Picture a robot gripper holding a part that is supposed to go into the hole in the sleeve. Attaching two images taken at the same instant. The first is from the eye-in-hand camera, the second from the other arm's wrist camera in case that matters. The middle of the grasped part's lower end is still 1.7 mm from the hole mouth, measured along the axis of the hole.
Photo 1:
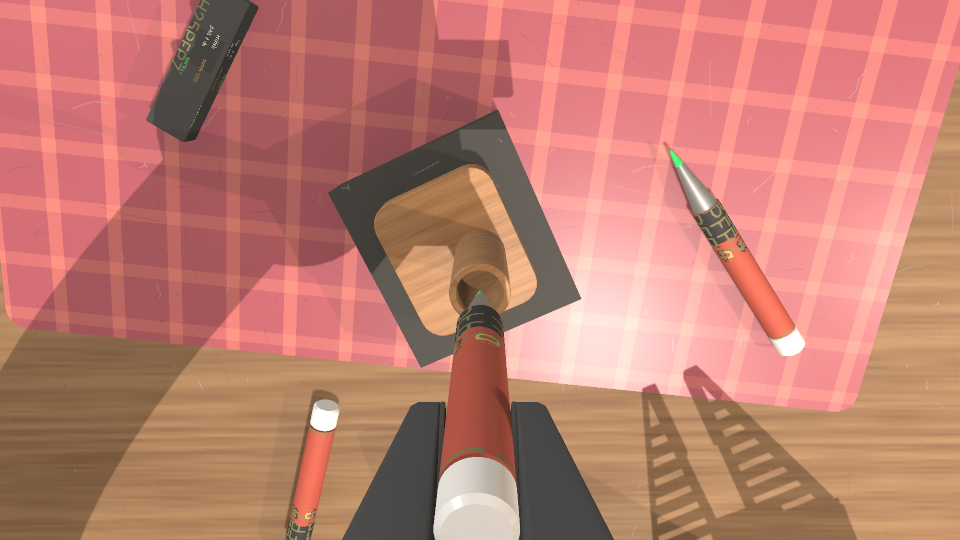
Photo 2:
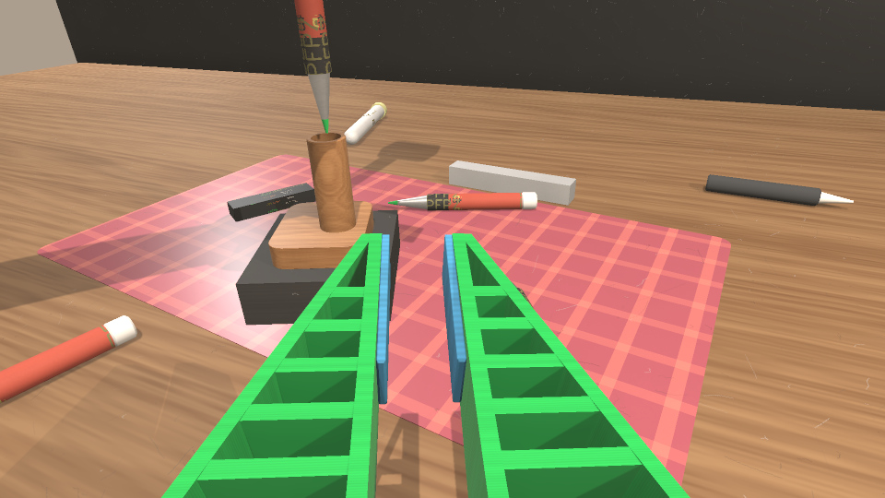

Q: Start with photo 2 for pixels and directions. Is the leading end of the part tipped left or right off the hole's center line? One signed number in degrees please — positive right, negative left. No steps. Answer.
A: 0
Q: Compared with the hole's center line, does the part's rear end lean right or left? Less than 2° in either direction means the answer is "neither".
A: neither
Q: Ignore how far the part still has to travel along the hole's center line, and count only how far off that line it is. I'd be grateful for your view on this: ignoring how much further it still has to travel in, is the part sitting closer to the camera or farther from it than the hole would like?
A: farther
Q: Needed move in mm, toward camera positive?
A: 1 mm
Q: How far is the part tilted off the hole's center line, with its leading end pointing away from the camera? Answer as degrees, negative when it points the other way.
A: 0
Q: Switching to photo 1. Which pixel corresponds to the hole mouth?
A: (480, 293)
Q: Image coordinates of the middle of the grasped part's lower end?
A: (480, 292)
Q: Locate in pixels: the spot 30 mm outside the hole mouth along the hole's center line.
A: (479, 331)
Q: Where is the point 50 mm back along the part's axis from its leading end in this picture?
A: (479, 364)
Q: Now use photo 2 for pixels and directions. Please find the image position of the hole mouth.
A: (326, 137)
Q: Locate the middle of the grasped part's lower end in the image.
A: (327, 133)
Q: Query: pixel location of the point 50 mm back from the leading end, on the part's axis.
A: (311, 17)
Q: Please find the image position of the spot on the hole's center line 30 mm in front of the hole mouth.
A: (316, 70)
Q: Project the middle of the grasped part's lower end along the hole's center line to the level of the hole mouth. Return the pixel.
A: (327, 136)
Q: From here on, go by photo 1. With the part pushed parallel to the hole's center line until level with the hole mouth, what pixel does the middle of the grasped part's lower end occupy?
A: (480, 290)
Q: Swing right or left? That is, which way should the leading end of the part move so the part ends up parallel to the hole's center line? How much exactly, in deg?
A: 0°
